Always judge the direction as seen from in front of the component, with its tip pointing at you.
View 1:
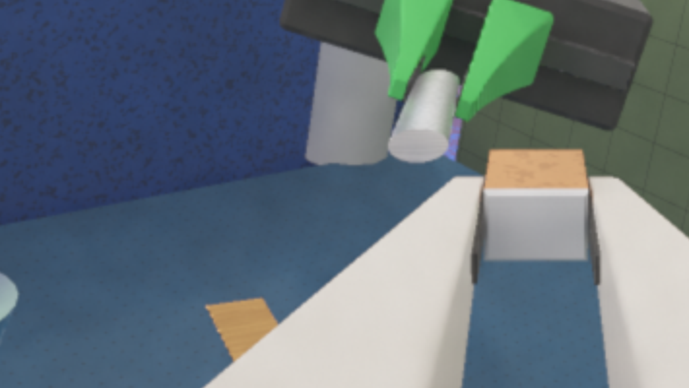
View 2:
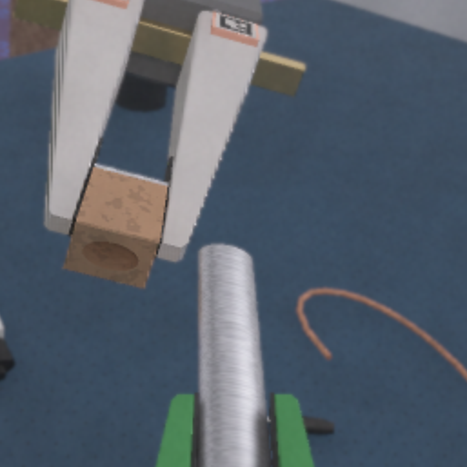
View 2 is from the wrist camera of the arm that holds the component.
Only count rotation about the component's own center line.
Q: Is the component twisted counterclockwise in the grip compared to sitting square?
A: yes
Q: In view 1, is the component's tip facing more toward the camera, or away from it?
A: toward
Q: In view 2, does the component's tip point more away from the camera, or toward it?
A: away
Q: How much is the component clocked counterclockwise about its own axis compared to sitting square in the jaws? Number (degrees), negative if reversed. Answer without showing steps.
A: 20
